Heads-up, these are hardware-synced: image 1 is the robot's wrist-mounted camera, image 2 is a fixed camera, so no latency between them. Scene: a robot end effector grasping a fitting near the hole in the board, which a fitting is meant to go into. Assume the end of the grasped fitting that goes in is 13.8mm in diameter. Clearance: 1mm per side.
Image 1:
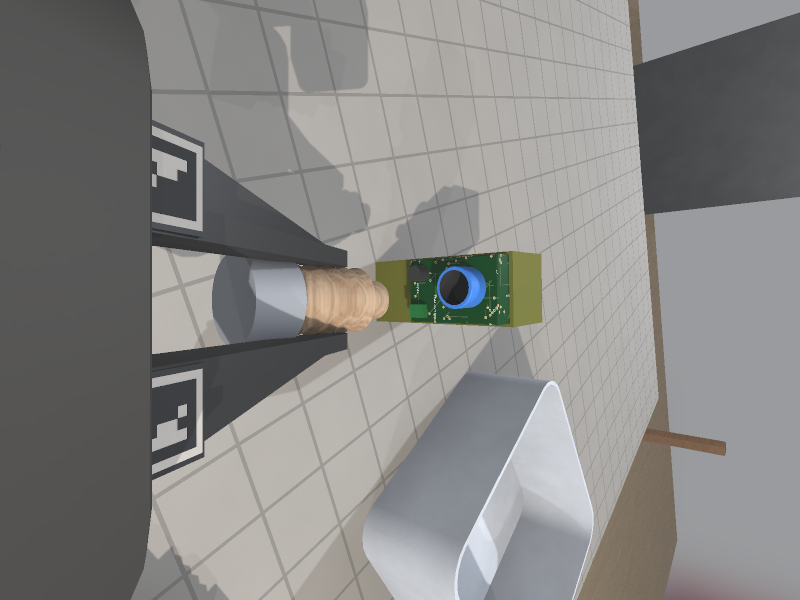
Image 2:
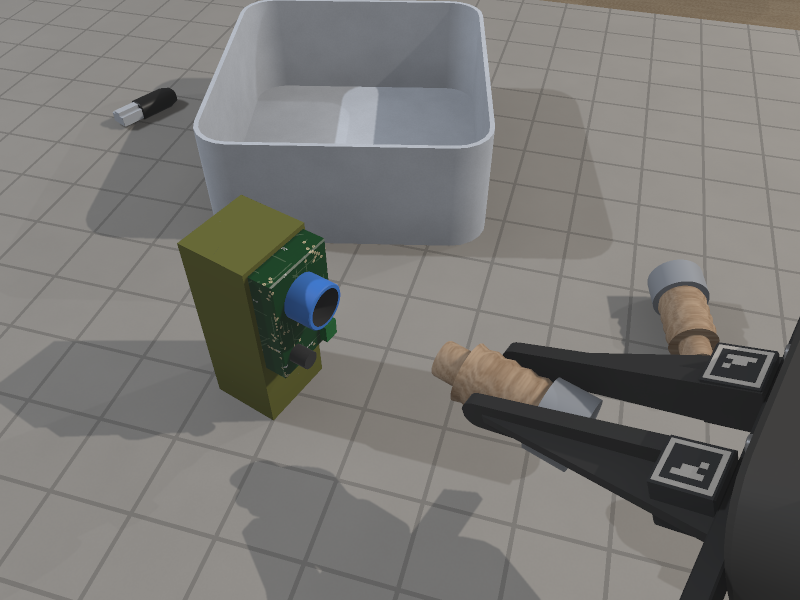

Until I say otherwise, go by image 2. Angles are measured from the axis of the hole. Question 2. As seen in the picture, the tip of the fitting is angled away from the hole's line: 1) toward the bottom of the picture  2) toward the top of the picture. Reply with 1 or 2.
2
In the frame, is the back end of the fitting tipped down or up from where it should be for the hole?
down
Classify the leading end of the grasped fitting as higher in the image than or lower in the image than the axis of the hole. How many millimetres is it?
higher, 2.3 mm
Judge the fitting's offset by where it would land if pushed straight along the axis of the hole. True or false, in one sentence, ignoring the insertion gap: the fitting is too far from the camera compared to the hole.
True, it is too far from the camera.
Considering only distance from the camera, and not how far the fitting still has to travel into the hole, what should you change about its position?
Move it closer to the camera
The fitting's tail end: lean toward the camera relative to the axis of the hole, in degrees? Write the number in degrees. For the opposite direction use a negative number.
-1
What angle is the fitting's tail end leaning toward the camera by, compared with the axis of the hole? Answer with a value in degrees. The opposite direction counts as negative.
-1
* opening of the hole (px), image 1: [453, 287]
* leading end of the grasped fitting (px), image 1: [376, 299]
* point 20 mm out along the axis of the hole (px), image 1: [426, 288]
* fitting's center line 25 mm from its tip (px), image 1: [320, 299]
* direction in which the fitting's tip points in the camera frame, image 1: [0.69, 0.00, 0.73]
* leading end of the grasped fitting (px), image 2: [441, 357]
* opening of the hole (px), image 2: [325, 307]
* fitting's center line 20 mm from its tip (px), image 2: [491, 385]
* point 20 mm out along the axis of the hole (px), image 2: [370, 329]
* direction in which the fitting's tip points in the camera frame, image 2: [-0.82, -0.44, 0.37]
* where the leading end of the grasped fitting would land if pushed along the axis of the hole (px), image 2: [332, 304]
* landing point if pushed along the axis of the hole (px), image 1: [450, 296]
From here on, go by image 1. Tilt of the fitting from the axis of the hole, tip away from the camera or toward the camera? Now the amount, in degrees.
toward, 2 deg
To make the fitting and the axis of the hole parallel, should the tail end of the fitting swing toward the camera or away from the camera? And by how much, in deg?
toward, 2 deg
